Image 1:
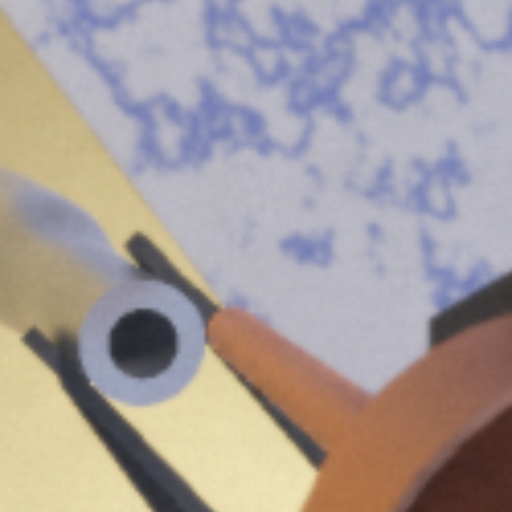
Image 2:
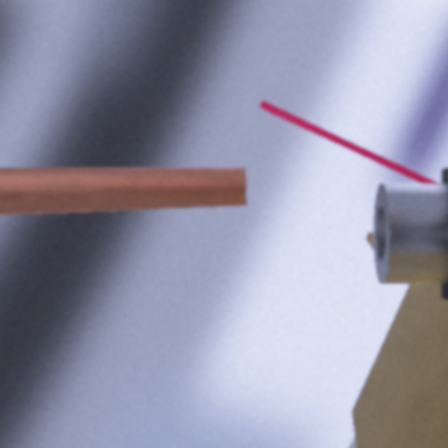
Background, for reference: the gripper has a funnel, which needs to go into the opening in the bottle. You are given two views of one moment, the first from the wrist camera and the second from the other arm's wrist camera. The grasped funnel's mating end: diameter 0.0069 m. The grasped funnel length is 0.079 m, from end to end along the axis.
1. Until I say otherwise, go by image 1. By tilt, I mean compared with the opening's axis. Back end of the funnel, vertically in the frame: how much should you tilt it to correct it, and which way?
3°, up

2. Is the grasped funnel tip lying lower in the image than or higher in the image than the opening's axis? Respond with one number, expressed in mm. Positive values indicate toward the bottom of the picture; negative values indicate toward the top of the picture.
-5.0

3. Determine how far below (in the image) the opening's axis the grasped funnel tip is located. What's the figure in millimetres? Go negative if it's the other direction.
-5.0

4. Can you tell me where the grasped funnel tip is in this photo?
(232, 331)

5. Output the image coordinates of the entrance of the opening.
(143, 344)

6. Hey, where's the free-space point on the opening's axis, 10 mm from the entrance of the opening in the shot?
(166, 361)

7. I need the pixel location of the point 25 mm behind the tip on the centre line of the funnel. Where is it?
(313, 395)

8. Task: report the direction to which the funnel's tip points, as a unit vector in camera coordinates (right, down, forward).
[-0.42, -0.38, 0.83]

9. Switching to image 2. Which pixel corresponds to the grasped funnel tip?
(246, 186)

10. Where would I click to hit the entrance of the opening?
(380, 233)

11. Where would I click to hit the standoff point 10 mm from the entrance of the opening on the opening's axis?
(314, 233)

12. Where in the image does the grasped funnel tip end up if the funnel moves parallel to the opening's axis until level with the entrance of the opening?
(379, 188)

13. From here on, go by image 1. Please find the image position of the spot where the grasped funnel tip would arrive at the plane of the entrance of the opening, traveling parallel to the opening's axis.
(180, 299)

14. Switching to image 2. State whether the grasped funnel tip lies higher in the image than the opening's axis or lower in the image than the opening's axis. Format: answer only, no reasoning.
higher
